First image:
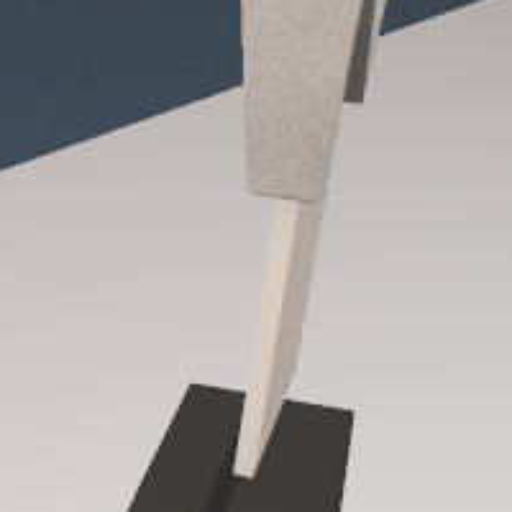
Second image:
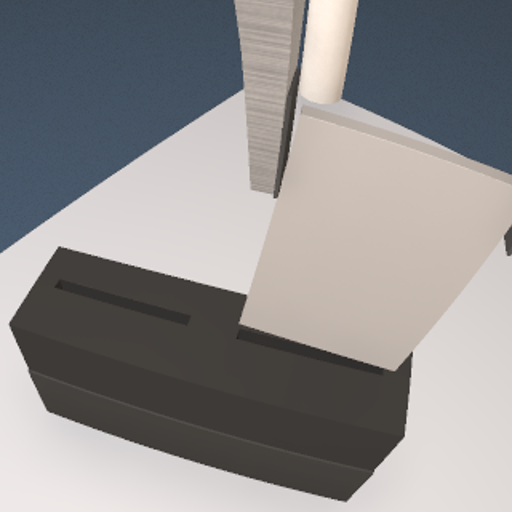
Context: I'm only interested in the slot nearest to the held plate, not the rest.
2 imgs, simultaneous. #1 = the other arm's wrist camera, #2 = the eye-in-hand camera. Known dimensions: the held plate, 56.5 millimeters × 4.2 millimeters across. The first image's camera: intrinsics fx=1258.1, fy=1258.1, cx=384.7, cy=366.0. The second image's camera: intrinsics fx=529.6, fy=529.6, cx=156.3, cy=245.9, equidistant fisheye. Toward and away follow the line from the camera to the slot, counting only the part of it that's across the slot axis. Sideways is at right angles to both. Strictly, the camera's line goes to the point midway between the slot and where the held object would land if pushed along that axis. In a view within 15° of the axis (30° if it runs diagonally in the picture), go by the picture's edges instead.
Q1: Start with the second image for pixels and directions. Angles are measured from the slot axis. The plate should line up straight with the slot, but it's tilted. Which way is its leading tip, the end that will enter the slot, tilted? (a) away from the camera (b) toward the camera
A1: a
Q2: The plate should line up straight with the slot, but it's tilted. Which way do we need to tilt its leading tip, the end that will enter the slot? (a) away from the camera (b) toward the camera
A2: b
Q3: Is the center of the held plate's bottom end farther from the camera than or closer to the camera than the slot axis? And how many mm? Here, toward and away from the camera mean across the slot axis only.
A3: 7.7 mm closer
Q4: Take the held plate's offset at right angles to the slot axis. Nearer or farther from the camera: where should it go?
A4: farther
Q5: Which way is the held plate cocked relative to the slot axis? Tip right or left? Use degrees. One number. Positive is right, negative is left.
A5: -5.7
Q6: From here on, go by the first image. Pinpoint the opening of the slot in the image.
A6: [227, 477]
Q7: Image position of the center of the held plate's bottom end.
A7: [267, 418]
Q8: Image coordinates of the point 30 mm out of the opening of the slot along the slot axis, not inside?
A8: [237, 369]
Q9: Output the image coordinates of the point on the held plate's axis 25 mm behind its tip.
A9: [283, 320]
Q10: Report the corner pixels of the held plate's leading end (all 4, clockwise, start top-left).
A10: [279, 368], [295, 372], [252, 478], [233, 474]
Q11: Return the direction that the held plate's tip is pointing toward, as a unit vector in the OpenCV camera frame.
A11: [-0.19, 0.89, 0.41]
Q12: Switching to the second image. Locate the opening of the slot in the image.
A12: [311, 352]
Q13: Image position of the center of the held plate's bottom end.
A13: [319, 343]
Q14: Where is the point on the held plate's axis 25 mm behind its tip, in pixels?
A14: [342, 303]
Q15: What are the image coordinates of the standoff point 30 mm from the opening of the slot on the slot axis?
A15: [328, 303]
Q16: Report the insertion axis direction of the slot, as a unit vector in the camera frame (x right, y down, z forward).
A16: [0.04, 0.68, 0.73]
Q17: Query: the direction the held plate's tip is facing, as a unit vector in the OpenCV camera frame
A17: [-0.04, 0.63, 0.78]
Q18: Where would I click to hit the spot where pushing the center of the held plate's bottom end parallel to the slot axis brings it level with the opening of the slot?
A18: [309, 369]
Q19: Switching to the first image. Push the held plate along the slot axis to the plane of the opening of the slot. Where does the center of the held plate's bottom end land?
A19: [260, 481]
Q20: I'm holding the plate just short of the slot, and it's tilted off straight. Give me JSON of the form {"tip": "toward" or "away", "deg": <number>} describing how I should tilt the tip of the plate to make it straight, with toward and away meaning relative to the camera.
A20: {"tip": "away", "deg": 4.9}
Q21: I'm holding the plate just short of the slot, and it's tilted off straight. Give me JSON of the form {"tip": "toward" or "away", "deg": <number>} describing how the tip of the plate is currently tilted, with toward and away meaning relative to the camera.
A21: {"tip": "toward", "deg": 4.9}
